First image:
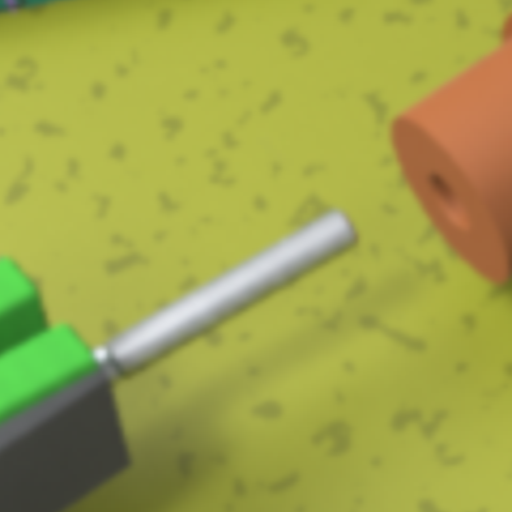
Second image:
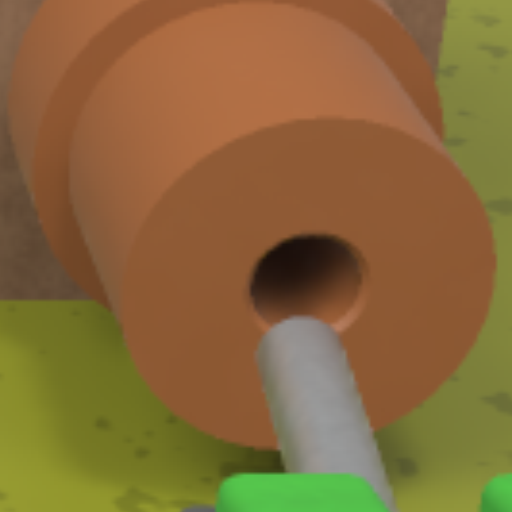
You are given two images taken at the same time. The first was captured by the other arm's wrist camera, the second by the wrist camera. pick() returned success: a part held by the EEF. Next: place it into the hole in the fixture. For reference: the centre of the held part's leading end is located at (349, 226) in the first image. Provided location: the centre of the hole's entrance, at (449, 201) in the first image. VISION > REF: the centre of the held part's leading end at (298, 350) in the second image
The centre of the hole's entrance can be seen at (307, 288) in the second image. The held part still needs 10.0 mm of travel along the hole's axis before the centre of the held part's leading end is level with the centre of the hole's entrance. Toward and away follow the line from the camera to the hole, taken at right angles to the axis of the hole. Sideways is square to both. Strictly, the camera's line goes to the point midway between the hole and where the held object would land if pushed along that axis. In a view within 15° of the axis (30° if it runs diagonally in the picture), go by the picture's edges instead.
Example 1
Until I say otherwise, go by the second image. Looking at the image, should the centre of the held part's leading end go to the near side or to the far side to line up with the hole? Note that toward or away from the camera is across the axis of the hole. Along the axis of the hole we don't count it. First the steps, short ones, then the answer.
The second image: leading end at (298, 350), hole at (307, 288)
The first image: leading end at (349, 226), hole at (449, 201)
Let g be the gap along the axis, d the offset away from the second image's camera, and s the offset to the right in the second image
s ≈ -1.8 mm
In the second image it looks 2.5 mm out along the axis: 0.51 g + 0.86 d + 0.01 s = 2.5
In the first image it looks 9.7 mm out along the axis: 0.96 g + 0.12 d - 0.26 s = 9.7
Solving: g = 10.0 mm, d = -3.0 mm
So: Far side
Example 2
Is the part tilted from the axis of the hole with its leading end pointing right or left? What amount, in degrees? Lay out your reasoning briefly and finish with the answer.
Leading end at (298, 350)
10 mm back along its center line: (330, 457)
If it were straight, that would be at (352, 455)
The difference has a component of 19.8 px left
At about 22.66 px/mm, that's 19.8 / 22.66 = 0.9 mm
Its rear end leans asin(0.9 / 10) = 5° that way, so its leading end points right
So: Right, 5°
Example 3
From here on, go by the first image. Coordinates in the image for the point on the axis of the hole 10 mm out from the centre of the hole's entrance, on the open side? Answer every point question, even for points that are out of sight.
(370, 255)
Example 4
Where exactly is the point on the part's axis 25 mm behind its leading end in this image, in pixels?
(132, 351)
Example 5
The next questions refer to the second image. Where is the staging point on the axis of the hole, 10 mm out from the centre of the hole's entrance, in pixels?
(358, 381)
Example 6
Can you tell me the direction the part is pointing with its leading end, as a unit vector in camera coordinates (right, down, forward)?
[0.10, -0.44, 0.89]
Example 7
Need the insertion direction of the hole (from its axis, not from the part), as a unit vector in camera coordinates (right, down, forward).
[0.00, -0.43, 0.90]
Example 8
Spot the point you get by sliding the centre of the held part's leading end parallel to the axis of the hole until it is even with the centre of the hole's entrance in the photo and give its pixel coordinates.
(251, 259)
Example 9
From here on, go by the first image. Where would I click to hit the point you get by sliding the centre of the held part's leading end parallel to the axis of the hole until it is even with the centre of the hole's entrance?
(428, 172)
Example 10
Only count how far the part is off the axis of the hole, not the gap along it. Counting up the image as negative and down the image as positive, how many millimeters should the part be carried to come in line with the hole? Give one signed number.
+3.5 mm
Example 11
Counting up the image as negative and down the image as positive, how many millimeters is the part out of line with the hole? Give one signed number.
-3.5 mm
